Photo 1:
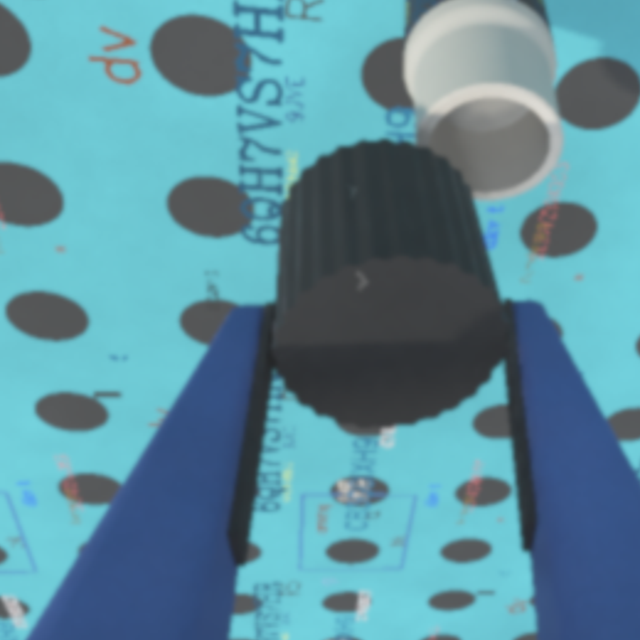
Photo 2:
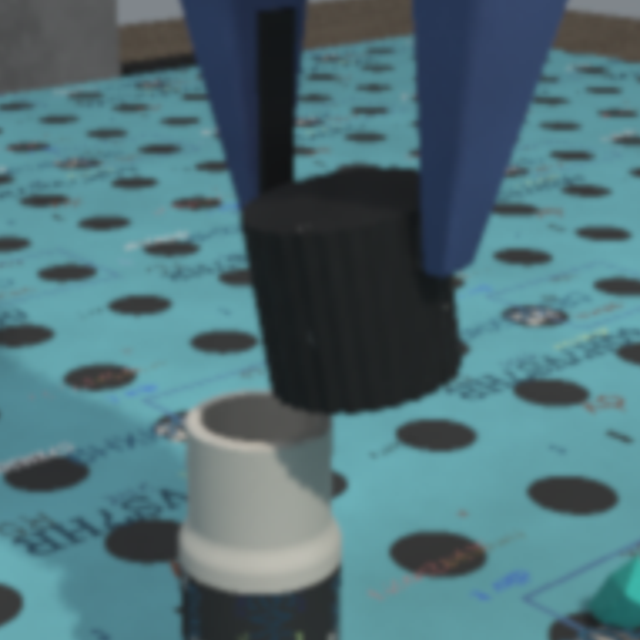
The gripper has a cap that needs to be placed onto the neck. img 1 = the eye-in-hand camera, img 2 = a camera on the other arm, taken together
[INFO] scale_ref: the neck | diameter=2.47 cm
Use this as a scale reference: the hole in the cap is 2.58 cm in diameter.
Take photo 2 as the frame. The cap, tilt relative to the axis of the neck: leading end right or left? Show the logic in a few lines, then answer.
Leading end at x=365, y=372
20 mm back along its center line: x=348, y=252
If it were straight, that would be at x=369, y=249
The difference has a component of 21.2 px left
At about 6.63 px/mm, that's 21.2 / 6.63 = 3.2 mm
Its rear end leans asin(3.2 / 20) = 9° that way, so its leading end points right
=> right

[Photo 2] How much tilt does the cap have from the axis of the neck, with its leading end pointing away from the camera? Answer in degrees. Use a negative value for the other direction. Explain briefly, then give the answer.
Leading end at x=365, y=372
20 mm back along its center line: x=348, y=252
If it were straight, that would be at x=369, y=249
The difference has a component of 1.3 px toward the camera
At about 1.94 px/mm, that's 1.3 / 1.94 = 0.7 mm
Its rear end leans asin(0.7 / 20) = 2° that way, so its leading end points away from the camera
=> 2

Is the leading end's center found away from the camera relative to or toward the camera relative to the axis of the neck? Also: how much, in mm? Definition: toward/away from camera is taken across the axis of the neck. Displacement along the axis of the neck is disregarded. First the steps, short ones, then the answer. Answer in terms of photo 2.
Photo 2: leading end at x=365, y=372, neck at x=259, y=417
Photo 1: leading end at x=379, y=221, neck at x=489, y=147
Let g be the gap along the axis, d the offset away from photo 2's camera, and s the offset to the right in photo 2
s ≈ 17.2 mm
In photo 2 it looks 6.9 mm out along the axis: 0.92 g + 0.4 d - 0.02 s = 6.9
In photo 1 it looks -18.5 mm across the axis (right is positive): 0.57 d - 0.82 s = -18.5
Solving: g = 11.2 mm, d = -7.7 mm
=> toward, 7.7 mm
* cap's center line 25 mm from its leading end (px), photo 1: x=391, y=330
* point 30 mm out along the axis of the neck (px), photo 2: x=257, y=241
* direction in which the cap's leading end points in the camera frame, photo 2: [0.17, 0.87, 0.46]
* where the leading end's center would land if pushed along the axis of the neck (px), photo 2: x=363, y=437
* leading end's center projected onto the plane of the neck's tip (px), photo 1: x=381, y=175

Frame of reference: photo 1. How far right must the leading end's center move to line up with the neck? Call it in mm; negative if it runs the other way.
18.0

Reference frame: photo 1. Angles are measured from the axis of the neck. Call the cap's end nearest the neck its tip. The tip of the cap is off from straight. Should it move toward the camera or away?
toward

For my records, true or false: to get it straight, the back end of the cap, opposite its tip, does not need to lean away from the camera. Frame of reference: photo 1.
False
